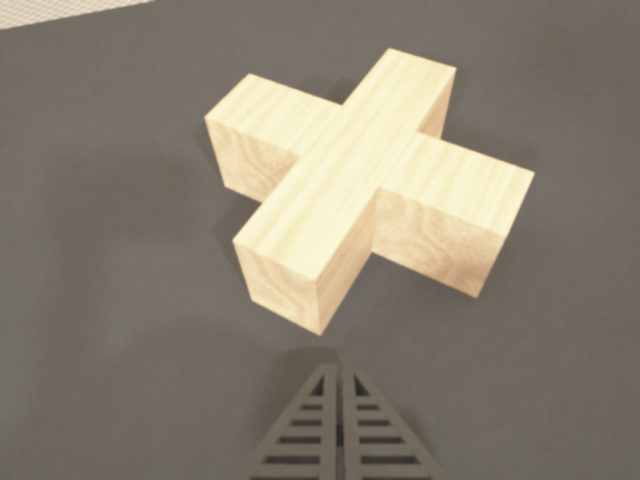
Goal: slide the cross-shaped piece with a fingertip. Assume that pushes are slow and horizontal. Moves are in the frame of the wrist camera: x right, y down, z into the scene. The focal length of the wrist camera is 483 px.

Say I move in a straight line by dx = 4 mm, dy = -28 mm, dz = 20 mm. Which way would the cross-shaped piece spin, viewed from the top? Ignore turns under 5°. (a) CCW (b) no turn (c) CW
c

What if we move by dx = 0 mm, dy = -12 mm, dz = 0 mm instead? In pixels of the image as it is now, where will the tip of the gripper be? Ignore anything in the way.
(338, 325)
